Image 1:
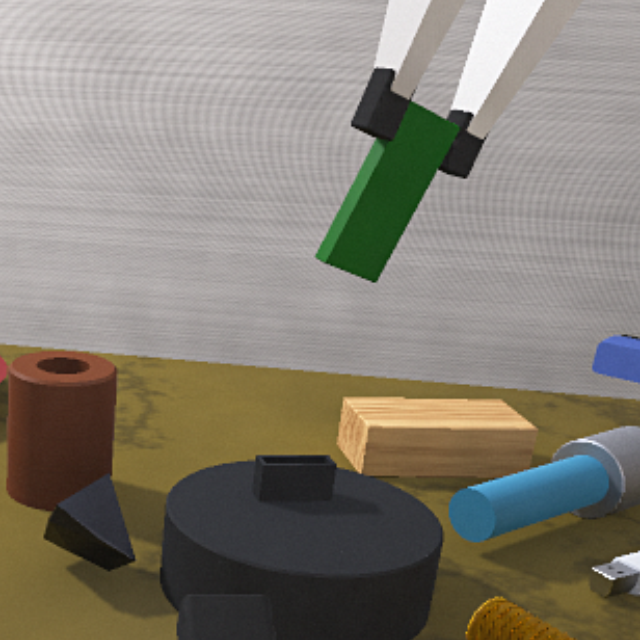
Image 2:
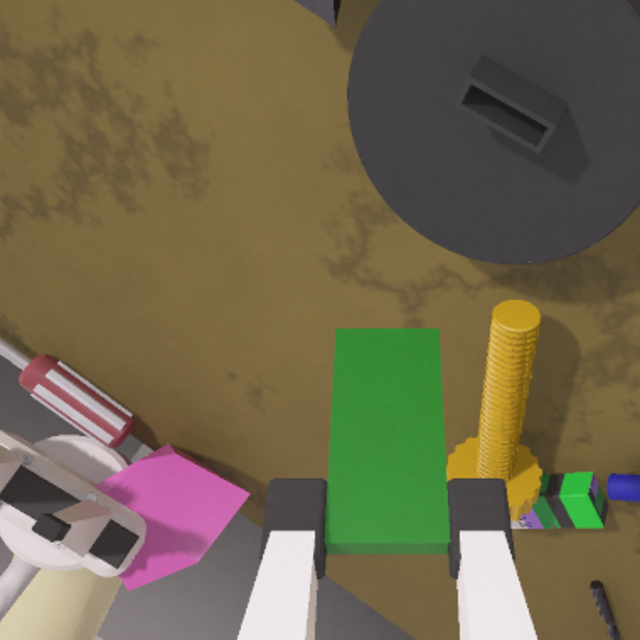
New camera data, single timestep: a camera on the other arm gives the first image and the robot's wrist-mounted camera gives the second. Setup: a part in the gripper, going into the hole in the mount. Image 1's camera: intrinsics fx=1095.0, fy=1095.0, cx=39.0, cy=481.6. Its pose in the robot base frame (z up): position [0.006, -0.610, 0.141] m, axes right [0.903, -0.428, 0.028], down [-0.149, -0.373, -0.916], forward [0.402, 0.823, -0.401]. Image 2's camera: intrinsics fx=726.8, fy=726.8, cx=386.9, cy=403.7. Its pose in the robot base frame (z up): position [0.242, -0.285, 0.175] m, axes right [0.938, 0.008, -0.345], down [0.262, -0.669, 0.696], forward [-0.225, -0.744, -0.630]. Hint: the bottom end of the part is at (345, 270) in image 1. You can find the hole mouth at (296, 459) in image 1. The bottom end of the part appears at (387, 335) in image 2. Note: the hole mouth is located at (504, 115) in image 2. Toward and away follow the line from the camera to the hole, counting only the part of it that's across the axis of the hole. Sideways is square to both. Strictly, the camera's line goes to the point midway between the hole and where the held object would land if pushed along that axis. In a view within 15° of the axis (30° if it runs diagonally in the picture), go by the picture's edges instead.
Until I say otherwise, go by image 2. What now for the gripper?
Tilt the part's rear end 22 deg left, pivoting on its leading end. Turn it 19 deg clockwise, as seen from its rear end. Move the part 17.3 mm toward the camera. Then slide it straight in.
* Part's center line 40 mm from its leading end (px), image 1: (421, 127)
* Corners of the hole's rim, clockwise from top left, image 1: (261, 456), (325, 456), (331, 463), (266, 463)
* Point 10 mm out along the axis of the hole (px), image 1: (300, 429)
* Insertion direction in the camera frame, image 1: [-0.03, 0.92, 0.40]
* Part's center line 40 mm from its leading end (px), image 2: (387, 524)
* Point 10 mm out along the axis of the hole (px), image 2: (493, 135)
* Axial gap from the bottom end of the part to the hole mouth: 62.3 mm
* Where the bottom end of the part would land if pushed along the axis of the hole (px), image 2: (474, 175)
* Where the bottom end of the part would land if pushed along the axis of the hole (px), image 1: (315, 482)

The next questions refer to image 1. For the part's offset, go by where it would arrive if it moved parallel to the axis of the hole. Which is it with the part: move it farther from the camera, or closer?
Move it farther from the camera, 16.1 mm.
